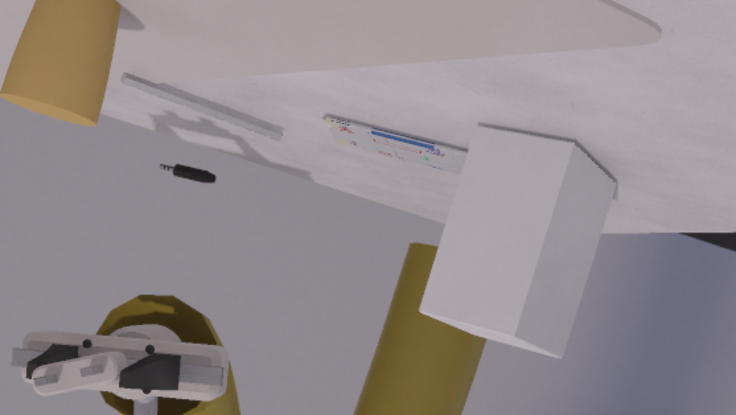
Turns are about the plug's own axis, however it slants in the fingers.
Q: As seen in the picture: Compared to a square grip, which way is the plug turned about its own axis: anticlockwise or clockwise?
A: anticlockwise
